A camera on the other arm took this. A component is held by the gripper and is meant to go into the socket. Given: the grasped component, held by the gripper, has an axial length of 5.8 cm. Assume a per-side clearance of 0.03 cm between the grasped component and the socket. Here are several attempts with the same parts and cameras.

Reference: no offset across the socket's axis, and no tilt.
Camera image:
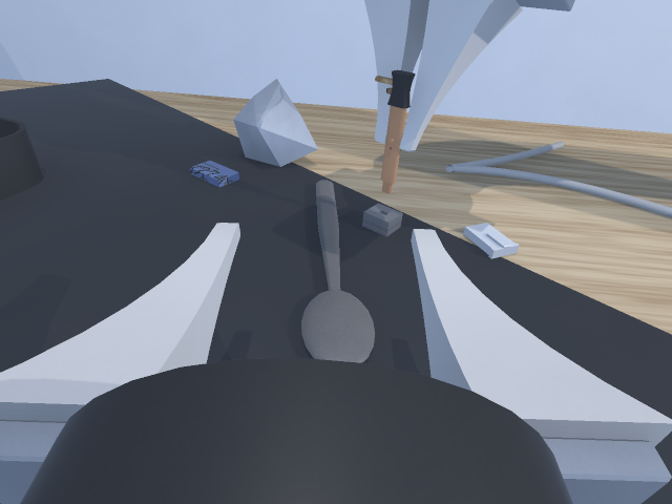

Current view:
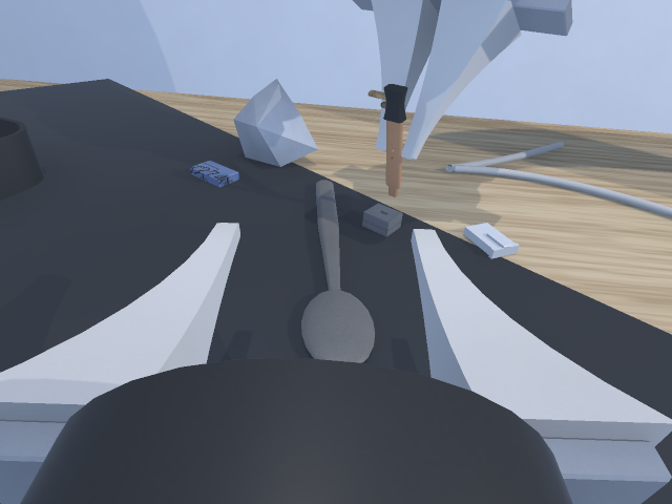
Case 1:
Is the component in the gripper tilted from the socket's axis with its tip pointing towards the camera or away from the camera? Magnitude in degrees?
away, 11°

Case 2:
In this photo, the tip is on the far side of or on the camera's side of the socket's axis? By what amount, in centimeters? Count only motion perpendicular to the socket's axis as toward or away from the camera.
far side, 0.51 cm

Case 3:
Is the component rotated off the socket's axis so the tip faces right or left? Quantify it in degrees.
right, 6°

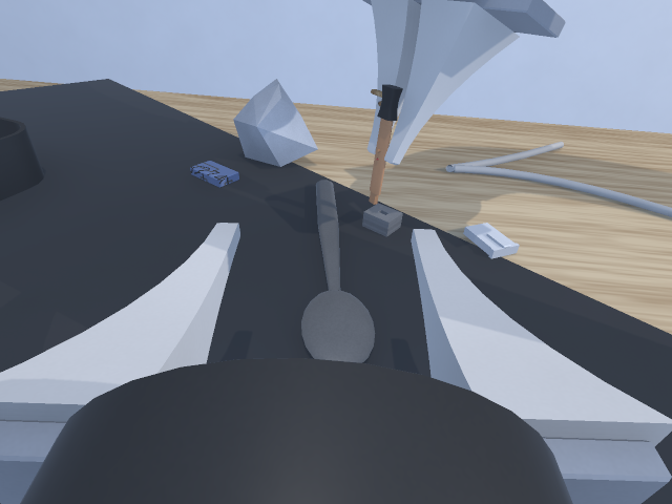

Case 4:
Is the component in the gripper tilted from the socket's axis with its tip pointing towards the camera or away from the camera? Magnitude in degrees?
towards, 4°

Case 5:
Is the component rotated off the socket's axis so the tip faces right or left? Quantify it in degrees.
left, 2°

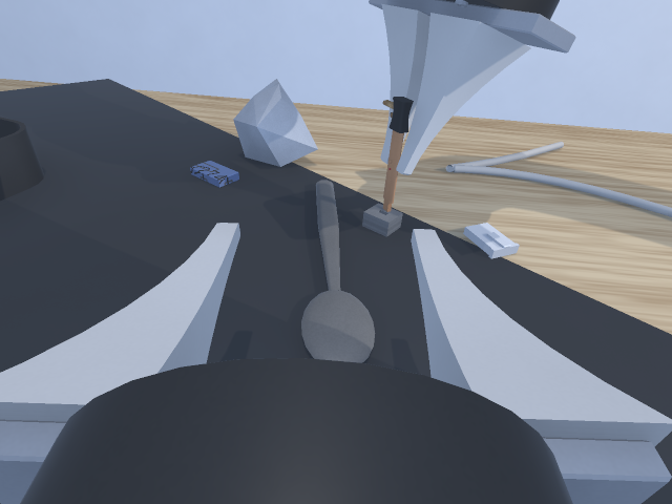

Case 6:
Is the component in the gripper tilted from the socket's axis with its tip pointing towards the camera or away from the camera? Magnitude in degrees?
0°

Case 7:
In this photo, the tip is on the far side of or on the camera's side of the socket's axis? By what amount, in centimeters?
far side, 0.27 cm

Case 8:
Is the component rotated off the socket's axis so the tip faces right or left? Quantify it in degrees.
0°

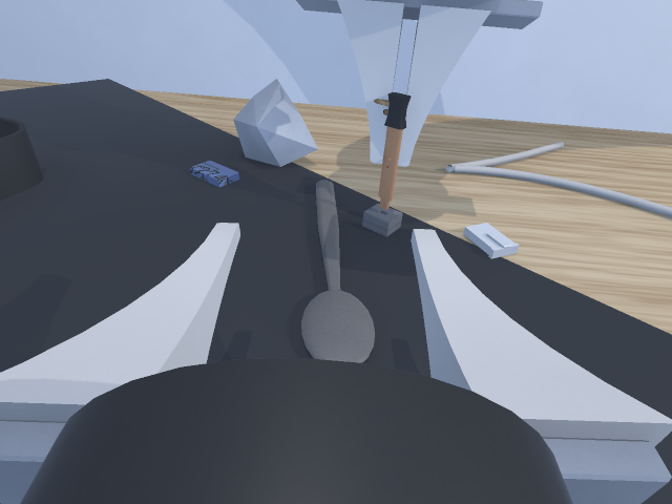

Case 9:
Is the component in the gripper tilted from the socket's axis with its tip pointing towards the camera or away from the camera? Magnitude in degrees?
0°

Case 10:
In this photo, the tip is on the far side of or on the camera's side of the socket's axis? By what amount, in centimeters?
0.00 cm

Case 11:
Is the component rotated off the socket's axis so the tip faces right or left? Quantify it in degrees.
0°

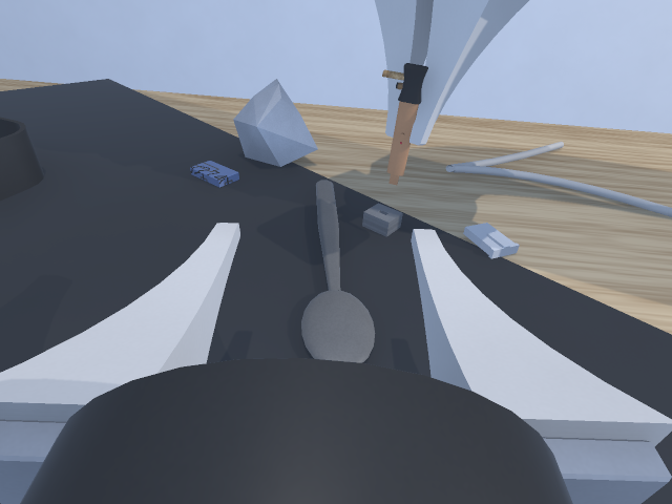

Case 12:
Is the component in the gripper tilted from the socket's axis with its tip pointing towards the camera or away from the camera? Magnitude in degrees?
away, 9°

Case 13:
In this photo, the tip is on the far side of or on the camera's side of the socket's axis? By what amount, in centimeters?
far side, 0.09 cm

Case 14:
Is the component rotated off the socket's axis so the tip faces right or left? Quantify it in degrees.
left, 2°

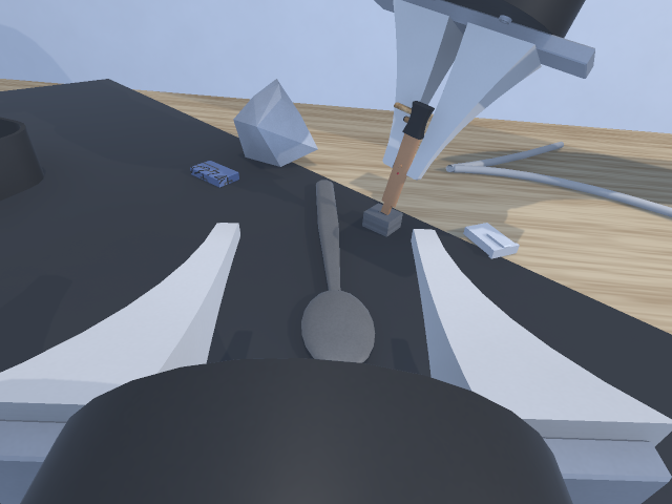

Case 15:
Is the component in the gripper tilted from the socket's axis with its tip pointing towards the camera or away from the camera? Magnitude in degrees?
0°

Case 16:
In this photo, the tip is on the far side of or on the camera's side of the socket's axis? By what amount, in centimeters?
camera's side, 0.12 cm

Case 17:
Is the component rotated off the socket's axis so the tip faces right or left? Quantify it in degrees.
left, 10°

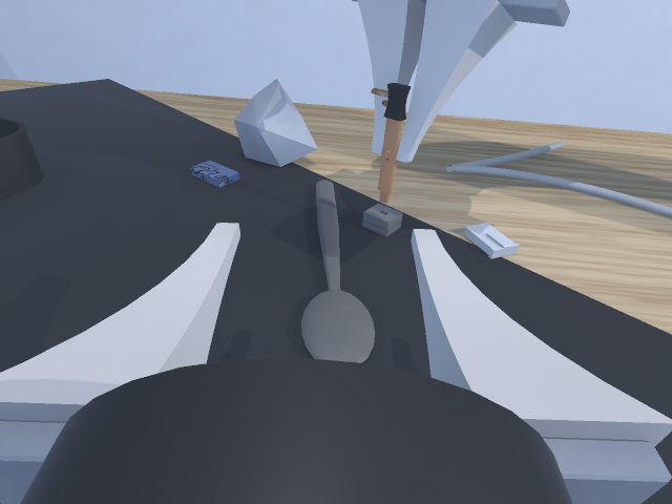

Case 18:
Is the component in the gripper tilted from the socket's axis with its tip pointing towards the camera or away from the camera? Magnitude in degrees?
away, 1°

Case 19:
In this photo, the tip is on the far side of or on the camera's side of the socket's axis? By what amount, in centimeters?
camera's side, 0.11 cm

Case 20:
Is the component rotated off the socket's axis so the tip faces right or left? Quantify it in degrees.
0°
